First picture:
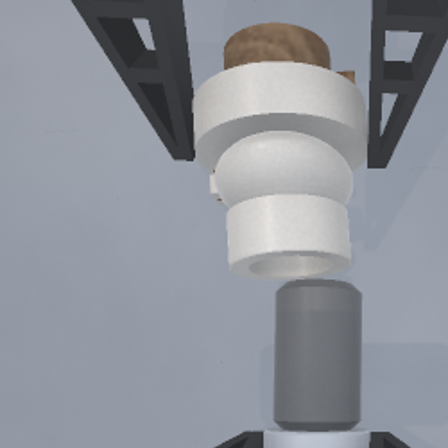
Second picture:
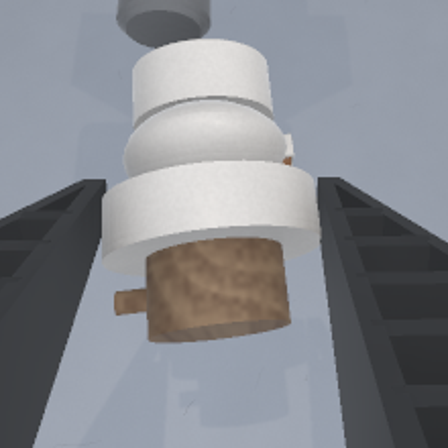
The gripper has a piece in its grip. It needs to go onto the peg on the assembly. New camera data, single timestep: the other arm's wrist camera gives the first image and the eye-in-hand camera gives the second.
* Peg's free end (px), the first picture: [319, 285]
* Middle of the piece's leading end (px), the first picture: [291, 267]
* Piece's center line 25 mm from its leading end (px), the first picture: [284, 163]
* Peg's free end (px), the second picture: [163, 30]
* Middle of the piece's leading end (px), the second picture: [200, 70]
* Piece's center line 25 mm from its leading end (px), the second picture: [209, 186]
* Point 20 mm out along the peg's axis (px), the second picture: [158, 120]
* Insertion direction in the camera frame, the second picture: [-0.04, -0.88, 0.47]
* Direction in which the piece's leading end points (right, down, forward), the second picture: [-0.12, -0.90, 0.43]
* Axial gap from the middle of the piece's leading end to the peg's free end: 5.4 mm
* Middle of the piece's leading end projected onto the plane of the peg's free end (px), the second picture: [201, 48]
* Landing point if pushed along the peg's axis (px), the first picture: [290, 290]
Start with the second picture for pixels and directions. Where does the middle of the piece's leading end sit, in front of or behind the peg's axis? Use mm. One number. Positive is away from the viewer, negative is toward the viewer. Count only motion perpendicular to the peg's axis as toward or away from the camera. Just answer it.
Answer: 6.5
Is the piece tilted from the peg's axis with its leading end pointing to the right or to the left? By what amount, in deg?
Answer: 5 degrees left
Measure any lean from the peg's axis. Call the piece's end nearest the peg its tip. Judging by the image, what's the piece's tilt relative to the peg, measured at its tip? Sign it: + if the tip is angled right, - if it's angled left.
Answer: -5°
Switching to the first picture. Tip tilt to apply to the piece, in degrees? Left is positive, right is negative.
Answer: +5°
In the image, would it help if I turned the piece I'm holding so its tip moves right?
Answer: No
